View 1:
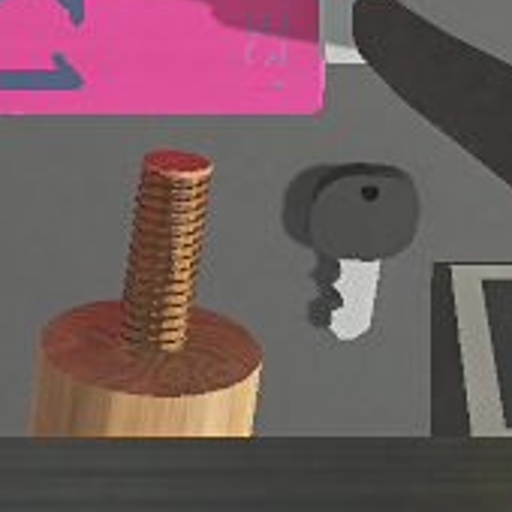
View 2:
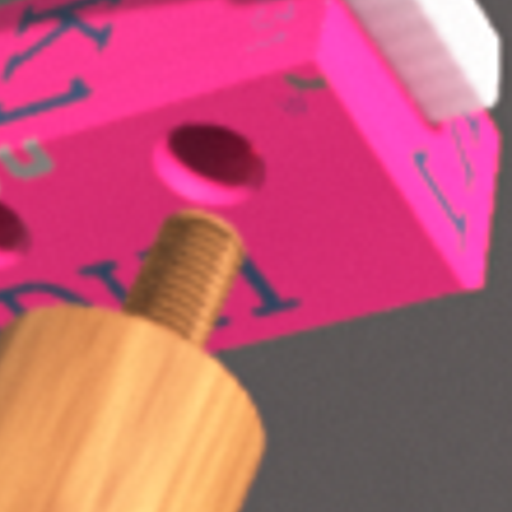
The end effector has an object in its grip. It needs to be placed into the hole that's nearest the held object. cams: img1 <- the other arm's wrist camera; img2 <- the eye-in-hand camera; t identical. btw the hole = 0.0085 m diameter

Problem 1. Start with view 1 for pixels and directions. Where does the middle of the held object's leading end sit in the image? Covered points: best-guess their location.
(177, 160)

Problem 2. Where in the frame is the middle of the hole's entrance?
(174, 89)

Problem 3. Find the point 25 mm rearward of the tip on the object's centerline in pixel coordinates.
(145, 390)

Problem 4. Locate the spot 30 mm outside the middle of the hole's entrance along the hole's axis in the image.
(176, 359)

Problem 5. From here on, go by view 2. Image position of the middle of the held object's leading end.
(203, 240)

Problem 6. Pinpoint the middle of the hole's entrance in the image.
(210, 164)

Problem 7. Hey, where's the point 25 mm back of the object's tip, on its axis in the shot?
(104, 452)

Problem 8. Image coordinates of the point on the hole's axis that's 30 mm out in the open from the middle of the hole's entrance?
(149, 421)

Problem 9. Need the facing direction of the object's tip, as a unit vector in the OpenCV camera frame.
[0.24, -0.77, 0.59]

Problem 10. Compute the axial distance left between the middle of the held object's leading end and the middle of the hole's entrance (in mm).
8 mm

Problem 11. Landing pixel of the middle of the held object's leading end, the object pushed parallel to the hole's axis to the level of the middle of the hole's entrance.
(218, 174)

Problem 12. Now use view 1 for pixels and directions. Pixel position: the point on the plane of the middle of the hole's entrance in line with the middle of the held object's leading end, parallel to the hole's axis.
(176, 85)

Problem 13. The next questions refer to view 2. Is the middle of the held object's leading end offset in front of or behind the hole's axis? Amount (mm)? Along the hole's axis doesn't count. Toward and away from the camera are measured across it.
Behind, 1 mm

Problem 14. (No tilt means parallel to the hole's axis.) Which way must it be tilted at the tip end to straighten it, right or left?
left

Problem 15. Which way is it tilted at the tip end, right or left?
right
